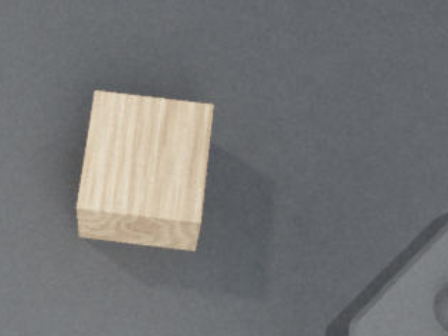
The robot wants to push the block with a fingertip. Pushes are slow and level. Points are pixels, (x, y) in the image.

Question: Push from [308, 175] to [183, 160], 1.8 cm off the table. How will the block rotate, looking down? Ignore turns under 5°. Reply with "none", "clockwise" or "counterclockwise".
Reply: counterclockwise
